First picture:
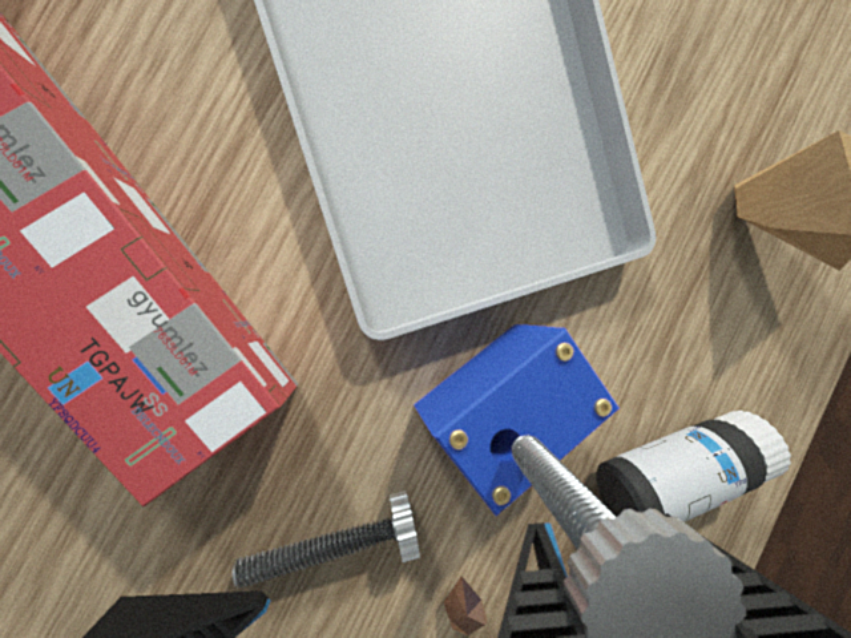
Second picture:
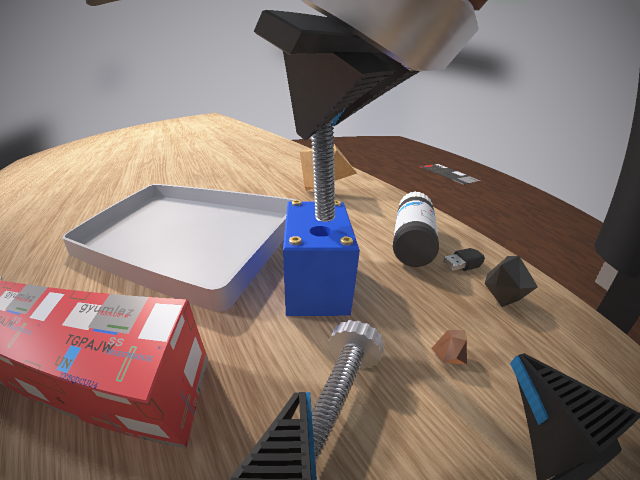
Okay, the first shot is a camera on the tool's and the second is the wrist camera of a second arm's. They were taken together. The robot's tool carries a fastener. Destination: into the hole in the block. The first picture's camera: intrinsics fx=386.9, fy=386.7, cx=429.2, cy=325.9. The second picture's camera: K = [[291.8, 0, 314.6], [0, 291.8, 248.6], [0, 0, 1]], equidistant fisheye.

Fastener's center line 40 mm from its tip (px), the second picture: x=322, y=139
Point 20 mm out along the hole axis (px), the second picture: x=322, y=193

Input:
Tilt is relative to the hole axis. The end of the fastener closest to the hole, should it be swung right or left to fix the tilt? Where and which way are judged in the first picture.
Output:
It should be swung left.

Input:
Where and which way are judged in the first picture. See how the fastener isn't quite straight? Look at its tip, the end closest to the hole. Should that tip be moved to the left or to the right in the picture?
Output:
Left
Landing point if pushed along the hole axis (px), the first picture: x=518, y=443
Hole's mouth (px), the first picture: x=506, y=445

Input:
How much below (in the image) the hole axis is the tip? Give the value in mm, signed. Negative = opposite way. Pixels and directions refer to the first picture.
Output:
-0.3

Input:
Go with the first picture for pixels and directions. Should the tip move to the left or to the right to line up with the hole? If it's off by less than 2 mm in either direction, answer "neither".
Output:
Left

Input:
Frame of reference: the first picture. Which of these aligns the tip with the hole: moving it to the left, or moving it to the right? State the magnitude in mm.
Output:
Left, 4.3 mm
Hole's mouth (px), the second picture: x=320, y=231
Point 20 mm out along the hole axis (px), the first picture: x=534, y=470
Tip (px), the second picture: x=325, y=217
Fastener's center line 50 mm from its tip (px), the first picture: x=611, y=550
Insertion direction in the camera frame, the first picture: [-0.19, -0.04, 0.98]

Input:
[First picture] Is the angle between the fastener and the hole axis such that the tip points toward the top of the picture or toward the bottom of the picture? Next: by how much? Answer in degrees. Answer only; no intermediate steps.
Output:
0°

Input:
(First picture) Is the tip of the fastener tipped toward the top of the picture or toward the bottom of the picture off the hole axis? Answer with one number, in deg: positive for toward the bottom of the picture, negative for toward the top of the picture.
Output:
0
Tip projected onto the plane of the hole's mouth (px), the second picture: x=324, y=227
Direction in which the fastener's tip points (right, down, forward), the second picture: [0.04, 0.78, 0.62]
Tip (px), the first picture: x=526, y=450

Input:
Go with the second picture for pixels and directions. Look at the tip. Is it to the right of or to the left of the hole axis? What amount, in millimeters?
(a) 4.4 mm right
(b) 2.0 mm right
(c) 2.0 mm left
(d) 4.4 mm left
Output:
b

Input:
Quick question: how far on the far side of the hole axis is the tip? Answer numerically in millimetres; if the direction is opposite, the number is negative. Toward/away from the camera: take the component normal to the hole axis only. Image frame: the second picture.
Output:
3.8

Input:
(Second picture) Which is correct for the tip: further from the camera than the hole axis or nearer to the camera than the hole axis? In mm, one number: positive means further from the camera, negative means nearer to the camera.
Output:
3.8

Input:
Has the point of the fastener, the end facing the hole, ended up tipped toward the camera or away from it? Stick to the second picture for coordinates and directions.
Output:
Away from it

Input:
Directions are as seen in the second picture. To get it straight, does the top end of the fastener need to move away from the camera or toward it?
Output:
Away
